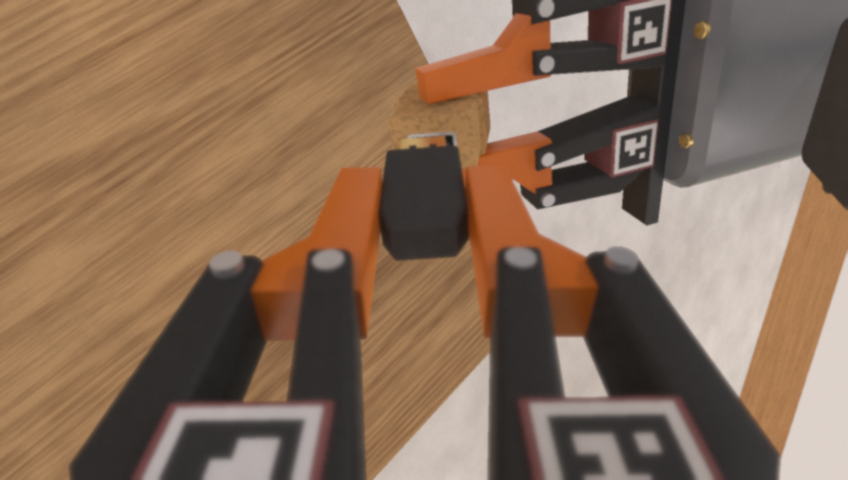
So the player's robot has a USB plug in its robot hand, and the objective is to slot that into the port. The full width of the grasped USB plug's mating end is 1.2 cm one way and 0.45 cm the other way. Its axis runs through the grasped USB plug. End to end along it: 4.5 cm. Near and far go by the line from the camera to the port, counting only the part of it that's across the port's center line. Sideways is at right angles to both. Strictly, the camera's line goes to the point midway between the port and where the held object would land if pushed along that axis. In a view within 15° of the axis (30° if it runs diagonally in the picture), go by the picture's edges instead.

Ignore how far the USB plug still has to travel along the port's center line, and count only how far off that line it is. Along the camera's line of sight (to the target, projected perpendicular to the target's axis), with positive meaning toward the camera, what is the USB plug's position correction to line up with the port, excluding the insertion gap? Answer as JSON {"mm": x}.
{"mm": -1.9}
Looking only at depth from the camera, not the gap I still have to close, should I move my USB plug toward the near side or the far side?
Toward the far side.
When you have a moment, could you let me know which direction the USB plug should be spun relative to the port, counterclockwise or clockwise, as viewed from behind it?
Counterclockwise
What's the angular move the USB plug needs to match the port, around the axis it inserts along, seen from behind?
4 degrees counterclockwise
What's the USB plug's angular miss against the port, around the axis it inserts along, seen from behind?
4 degrees clockwise
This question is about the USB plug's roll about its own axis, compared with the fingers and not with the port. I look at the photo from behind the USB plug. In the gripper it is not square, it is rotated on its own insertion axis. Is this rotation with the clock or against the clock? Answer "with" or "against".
against
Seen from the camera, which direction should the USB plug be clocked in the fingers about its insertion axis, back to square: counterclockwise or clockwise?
clockwise
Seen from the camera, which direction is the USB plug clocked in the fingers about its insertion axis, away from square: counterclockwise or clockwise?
counterclockwise
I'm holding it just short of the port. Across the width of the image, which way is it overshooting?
To the left.
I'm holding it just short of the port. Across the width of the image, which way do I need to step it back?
To the right.
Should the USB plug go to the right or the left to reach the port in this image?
The right
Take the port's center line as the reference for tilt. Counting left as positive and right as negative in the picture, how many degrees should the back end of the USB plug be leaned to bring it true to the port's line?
12°
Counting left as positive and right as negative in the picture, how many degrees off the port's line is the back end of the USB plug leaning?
-12°
